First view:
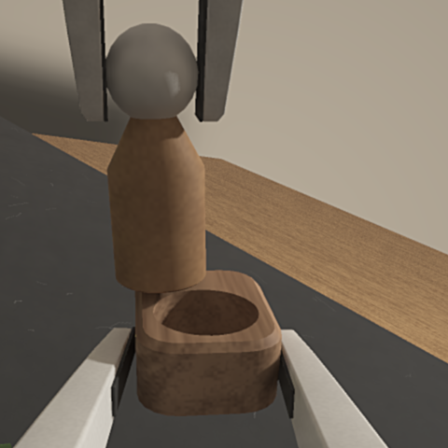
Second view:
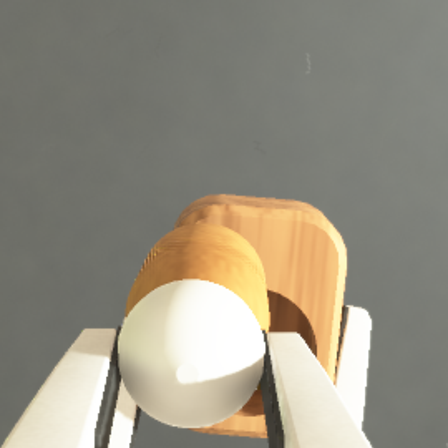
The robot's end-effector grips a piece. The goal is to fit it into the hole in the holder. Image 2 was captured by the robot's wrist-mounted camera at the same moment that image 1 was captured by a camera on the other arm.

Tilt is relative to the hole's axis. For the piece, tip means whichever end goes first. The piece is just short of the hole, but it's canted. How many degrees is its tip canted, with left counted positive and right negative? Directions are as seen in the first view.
-2°

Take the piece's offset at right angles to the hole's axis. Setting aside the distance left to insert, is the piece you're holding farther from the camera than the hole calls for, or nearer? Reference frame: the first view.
Farther

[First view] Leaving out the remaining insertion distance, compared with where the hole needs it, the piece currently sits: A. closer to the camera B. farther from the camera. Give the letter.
B

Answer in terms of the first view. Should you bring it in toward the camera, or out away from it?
In toward the camera

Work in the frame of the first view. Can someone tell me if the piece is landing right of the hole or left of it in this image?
It's landing left of it.
